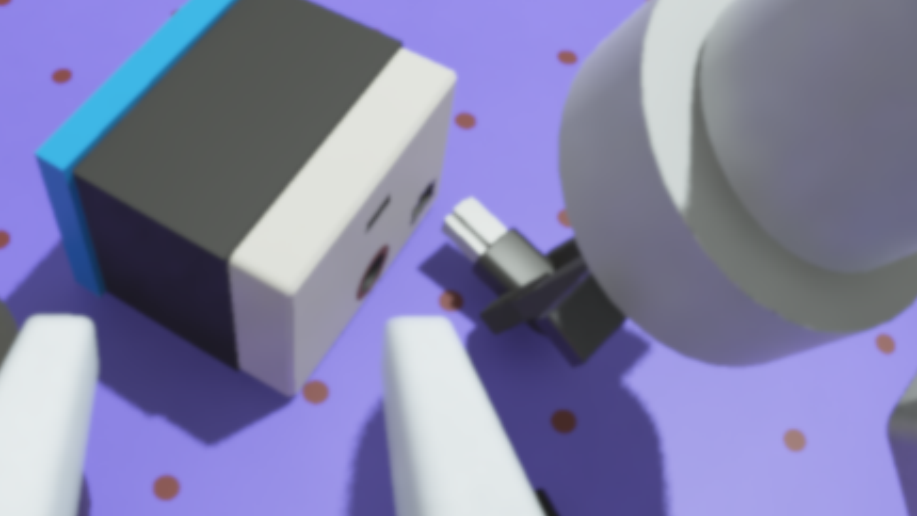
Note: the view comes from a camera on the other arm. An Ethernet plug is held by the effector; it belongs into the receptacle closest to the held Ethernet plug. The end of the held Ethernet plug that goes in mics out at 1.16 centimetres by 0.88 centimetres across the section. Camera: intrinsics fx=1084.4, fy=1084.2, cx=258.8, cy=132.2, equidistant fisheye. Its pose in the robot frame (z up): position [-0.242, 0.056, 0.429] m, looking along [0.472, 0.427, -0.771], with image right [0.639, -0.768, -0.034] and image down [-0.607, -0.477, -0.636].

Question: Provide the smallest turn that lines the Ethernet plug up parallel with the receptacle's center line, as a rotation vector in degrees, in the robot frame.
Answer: [-8, -1, 14]
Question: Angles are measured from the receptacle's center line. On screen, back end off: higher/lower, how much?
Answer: Lower, 16.2°
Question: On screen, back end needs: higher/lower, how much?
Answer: Higher, 16.2°
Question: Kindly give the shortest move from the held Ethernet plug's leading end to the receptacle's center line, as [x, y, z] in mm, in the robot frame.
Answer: [-0.1, 0.0, -2.3]
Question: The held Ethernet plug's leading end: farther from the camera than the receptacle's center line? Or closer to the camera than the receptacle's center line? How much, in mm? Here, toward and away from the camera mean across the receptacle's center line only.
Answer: Hard to tell from this view: probably between 9.0 mm closer and 3.0 mm farther. I'd look again from closer, or from another side.
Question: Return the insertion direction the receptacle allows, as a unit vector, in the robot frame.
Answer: [-0.09, 1.00, 0.00]
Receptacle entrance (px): x=423, y=202
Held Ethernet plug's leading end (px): x=455, y=213
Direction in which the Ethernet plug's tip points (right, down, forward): [-0.66, -0.65, 0.38]
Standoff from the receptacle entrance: 10.5 mm
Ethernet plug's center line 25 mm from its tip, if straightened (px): x=531, y=251
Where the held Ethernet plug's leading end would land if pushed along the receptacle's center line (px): x=424, y=197
